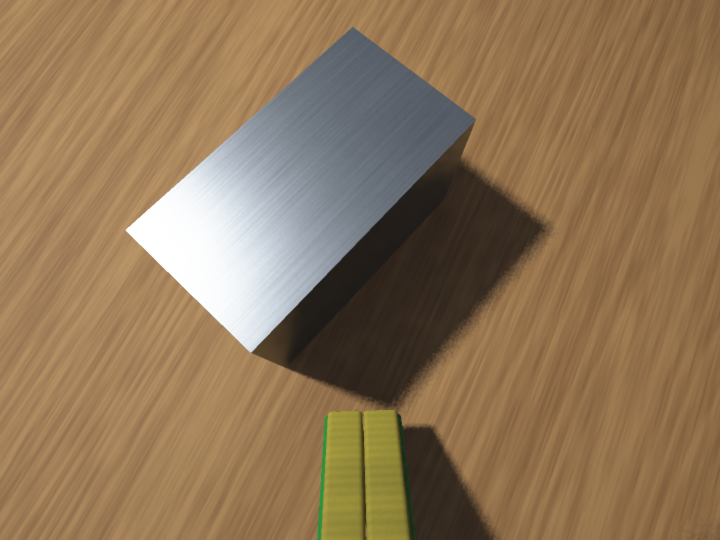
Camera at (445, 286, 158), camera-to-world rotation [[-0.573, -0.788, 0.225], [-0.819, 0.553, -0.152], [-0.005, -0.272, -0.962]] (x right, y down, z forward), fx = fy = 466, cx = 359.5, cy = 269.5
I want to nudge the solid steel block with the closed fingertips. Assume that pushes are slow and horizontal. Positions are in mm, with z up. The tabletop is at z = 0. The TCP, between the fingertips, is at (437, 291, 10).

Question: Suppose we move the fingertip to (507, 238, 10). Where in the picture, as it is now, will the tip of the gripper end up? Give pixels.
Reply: (372, 170)

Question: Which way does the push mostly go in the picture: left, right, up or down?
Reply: up

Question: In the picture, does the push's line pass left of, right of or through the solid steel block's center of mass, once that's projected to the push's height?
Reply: Right of it

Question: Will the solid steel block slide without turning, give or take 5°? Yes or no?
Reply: No

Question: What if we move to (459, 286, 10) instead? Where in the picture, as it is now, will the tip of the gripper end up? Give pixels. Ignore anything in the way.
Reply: (338, 365)
